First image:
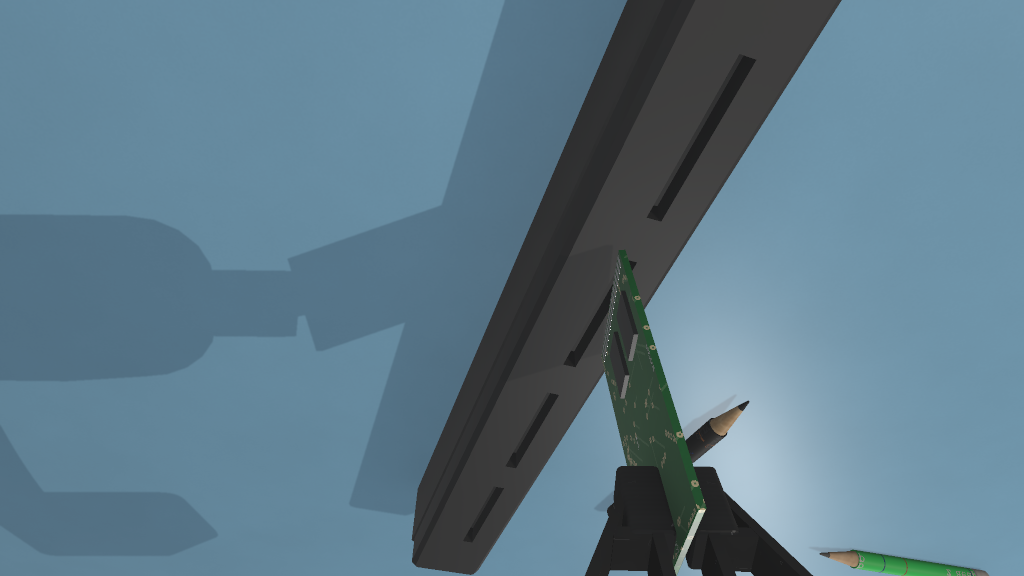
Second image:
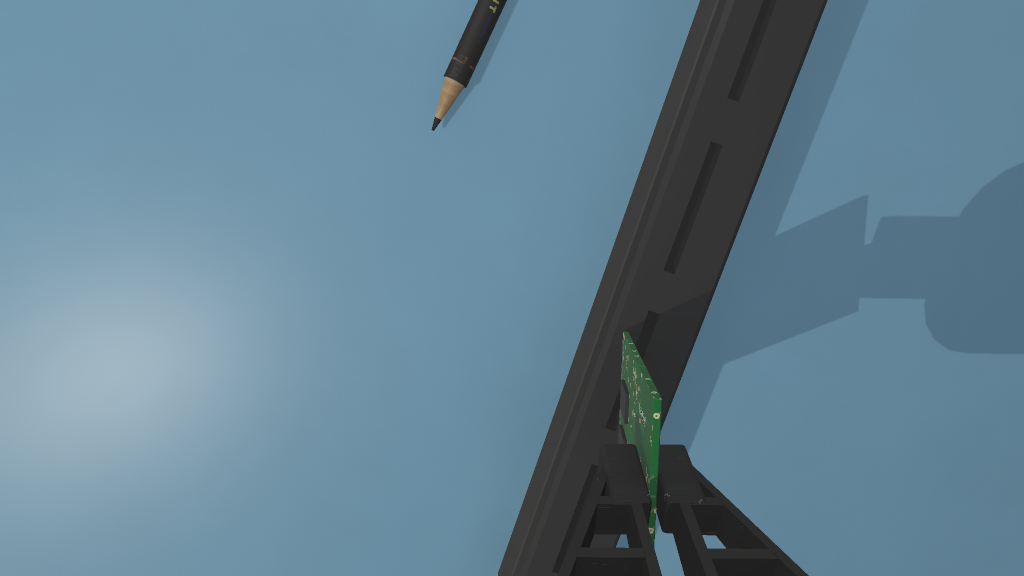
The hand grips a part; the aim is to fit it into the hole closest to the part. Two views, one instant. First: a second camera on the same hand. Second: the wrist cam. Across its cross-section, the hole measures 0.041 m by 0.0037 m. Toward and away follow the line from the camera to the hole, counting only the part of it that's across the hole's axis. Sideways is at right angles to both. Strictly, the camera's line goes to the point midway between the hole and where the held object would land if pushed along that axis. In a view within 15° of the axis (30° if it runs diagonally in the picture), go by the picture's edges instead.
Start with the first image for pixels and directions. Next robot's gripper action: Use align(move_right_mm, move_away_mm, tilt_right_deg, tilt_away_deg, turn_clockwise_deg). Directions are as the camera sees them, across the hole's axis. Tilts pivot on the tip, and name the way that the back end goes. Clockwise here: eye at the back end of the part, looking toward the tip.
align(-4.1, 5.2, -5, -3, 17)

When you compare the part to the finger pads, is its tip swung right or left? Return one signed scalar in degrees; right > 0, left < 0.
-5

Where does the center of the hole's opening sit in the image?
[597, 317]

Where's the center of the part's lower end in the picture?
[612, 306]

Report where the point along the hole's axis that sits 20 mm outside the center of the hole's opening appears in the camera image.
[604, 376]

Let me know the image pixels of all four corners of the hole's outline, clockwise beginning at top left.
[623, 258], [637, 262], [575, 367], [563, 364]

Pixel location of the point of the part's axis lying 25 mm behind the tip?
[633, 385]

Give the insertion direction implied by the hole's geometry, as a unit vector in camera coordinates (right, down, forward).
[0.00, -0.68, 0.74]

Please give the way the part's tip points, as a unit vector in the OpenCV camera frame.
[-0.09, -0.70, 0.71]

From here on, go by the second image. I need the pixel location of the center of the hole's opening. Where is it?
[632, 372]

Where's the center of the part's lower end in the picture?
[623, 391]

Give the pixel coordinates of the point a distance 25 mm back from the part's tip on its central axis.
[631, 419]

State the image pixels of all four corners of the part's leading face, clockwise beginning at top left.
[623, 331], [628, 331], [623, 449], [618, 449]

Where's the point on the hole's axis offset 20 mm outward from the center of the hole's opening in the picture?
[646, 393]

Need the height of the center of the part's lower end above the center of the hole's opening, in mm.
2.0 mm

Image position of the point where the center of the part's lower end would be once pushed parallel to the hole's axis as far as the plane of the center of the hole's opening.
[621, 389]

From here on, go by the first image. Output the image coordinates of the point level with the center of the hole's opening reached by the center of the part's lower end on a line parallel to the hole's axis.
[611, 301]
